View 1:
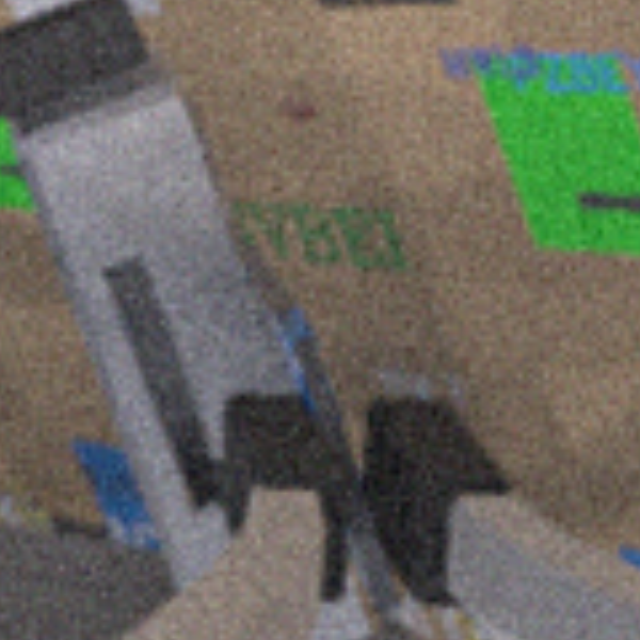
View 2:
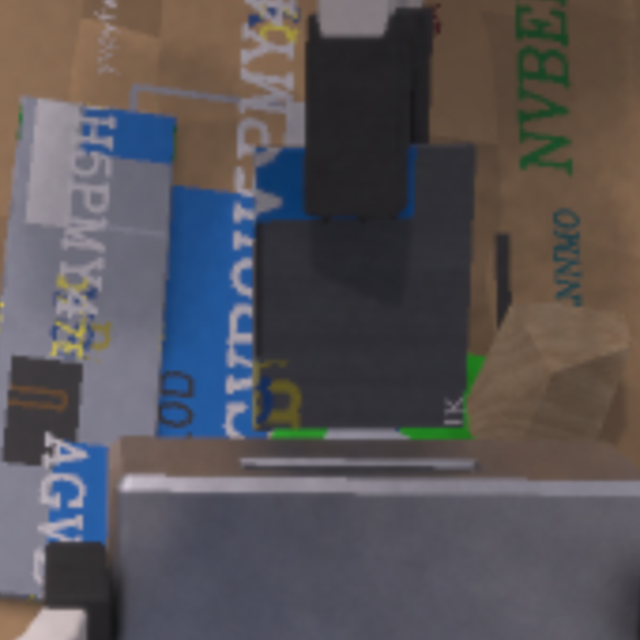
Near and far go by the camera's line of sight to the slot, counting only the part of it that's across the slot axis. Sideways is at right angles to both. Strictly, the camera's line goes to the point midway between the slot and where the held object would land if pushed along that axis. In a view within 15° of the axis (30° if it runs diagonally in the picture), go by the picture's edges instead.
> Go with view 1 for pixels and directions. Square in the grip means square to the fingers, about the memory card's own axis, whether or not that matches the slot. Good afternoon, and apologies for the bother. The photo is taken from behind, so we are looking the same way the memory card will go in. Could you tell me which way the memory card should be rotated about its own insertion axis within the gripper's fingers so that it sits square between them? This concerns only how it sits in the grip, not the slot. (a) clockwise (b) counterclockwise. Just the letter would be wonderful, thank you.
a

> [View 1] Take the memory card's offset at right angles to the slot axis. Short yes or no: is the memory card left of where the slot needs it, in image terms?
No

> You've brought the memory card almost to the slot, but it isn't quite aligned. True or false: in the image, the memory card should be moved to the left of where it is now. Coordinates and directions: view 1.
True

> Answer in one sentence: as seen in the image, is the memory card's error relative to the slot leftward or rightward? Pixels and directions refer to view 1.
Its error is rightward.

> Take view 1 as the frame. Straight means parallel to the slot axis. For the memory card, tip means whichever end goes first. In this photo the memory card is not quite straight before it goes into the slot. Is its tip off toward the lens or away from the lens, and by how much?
Away from the lens, 2°

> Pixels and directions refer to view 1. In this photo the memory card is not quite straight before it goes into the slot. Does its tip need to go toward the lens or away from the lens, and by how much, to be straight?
Toward the lens, 2°
